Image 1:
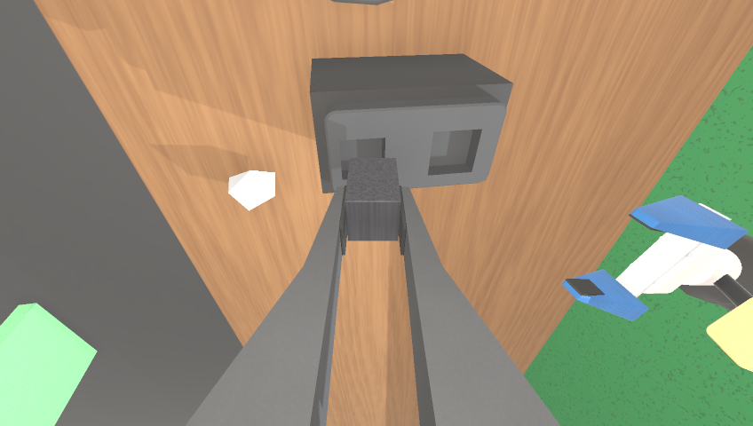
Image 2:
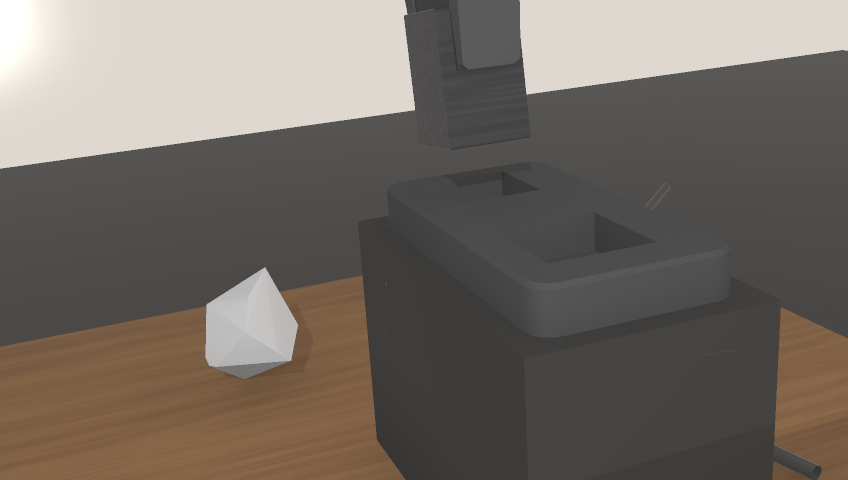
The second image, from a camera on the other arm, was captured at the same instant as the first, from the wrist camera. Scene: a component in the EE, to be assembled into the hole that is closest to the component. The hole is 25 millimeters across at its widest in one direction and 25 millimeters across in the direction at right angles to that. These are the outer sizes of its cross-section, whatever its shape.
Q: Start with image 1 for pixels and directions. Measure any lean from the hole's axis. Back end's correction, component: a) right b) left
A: a

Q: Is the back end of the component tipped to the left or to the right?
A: left

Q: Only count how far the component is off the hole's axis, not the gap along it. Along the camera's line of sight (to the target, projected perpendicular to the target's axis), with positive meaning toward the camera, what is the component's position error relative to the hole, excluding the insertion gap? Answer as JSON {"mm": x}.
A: {"mm": -3.6}

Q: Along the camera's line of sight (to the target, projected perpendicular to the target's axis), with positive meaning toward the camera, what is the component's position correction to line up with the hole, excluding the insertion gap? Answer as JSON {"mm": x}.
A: {"mm": 3.6}

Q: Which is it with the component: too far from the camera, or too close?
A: Too far from the camera, 3.6 mm.

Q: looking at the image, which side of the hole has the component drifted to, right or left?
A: right
